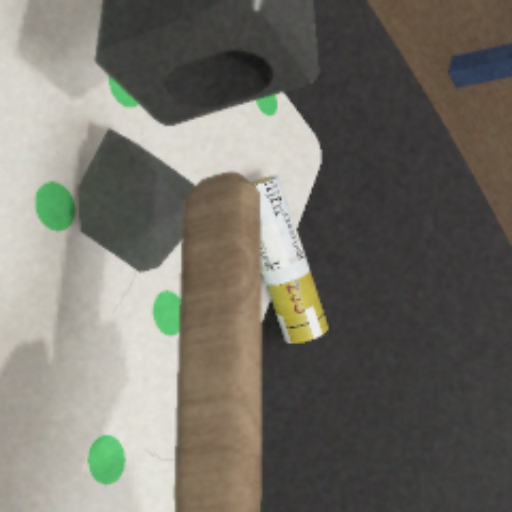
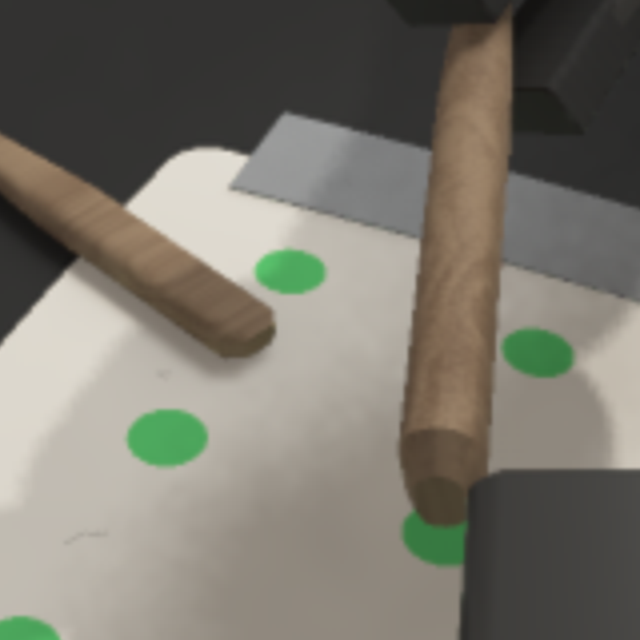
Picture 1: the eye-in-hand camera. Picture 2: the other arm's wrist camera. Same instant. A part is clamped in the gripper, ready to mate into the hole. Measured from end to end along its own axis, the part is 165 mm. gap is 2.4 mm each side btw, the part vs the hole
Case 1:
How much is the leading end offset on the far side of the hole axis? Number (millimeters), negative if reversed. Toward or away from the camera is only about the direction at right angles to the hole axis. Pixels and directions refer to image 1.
17.3
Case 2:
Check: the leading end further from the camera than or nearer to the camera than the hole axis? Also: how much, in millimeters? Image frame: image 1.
17.3 mm further
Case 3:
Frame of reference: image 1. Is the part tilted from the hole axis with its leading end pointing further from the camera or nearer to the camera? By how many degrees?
0.0 degrees
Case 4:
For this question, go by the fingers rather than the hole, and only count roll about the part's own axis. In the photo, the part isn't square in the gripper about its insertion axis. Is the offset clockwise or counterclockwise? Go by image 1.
Counterclockwise
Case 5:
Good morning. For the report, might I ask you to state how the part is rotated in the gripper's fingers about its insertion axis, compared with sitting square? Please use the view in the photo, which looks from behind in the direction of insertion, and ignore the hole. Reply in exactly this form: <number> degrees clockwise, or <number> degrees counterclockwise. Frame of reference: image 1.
28.3 degrees counterclockwise
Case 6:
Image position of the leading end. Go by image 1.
(221,181)
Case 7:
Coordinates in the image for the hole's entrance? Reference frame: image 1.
(218,80)
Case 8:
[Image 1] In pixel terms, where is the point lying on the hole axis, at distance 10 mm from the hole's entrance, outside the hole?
(218,121)
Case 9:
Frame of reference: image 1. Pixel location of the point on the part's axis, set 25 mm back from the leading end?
(220,294)
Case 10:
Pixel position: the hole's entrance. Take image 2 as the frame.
(587,560)
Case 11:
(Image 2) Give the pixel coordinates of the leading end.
(440,502)
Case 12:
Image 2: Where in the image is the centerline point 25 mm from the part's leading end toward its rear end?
(455,324)
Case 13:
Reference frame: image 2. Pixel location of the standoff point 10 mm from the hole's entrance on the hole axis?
(588,475)
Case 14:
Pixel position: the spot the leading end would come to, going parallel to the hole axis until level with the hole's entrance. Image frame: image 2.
(433,600)
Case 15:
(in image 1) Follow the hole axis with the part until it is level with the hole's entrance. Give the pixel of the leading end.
(222,134)
